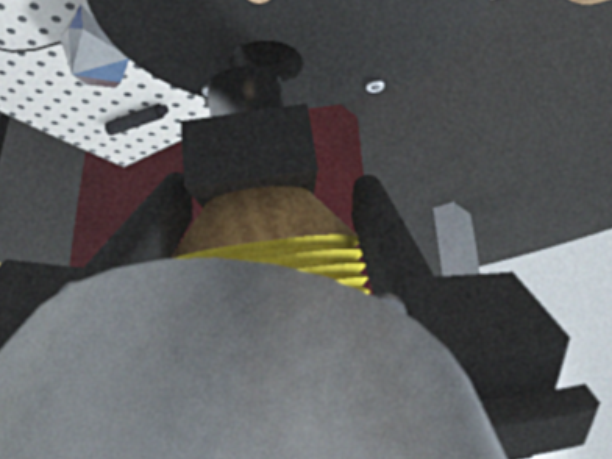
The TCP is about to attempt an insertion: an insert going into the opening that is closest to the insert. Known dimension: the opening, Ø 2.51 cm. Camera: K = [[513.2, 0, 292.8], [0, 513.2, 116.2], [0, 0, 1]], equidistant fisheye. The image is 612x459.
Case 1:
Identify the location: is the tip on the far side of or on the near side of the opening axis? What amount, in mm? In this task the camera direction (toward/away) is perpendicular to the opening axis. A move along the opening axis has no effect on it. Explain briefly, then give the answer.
Tip at (243, 82), opening at (265, 64)
Gap along the axis ≈ 6.7 mm
Pushed straight in, it lands at (244, 66)
Its miss has a component of 1.6 px to the far side
Scale that way ≈ 1.75 px/mm
Offset = 1.6 / 1.75 = 0.9 mm
=> far side, 0.9 mm
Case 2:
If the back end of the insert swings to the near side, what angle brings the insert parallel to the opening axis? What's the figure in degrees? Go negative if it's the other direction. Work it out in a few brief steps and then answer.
If it were straight, the insert would be seen about 55° from end-on
It's seen about 64° from end-on
Its back end leans 64 - 55 = 9° to the far side, so its tip points to the near side
=> 9
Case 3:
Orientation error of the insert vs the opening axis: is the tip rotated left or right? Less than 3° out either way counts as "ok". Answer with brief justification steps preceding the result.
Tip at (243, 82)
50 mm back along its center line: (261, 230)
If it were straight, that would be at (241, 225)
The difference has a component of 20.4 px right
At about 3.39 px/mm, that's 20.4 / 3.39 = 6.0 mm
Its back end leans asin(6.0 / 50) = 7° that way, so its tip points left
=> left
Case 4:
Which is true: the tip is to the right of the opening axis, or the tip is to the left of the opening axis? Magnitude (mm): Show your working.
Tip at (243, 82), opening at (265, 64)
Gap along the axis ≈ 6.7 mm
Pushed straight in, it lands at (244, 66)
Its miss has a component of 21.5 px left
Scale that way ≈ 2.93 px/mm
Offset = 21.5 / 2.93 = 7.3 mm
=> left, 7.3 mm
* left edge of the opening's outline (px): (228, 64)
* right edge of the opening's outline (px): (302, 65)
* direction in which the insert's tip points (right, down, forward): [-0.14, -0.92, 0.37]
